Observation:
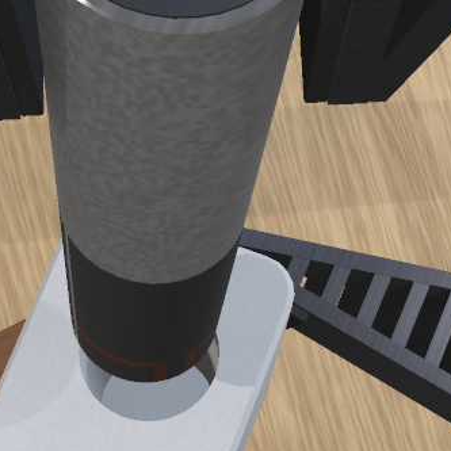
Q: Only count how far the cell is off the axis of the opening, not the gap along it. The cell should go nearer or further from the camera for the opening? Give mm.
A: Nearer, 2.3 mm.

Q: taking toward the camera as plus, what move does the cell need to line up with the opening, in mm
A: +2.3 mm

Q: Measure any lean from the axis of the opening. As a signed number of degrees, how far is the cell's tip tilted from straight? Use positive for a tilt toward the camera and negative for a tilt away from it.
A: +3°

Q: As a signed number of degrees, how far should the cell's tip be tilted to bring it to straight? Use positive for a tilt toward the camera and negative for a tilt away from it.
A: -3°

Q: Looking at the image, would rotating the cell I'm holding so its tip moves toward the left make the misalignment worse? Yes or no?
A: Yes
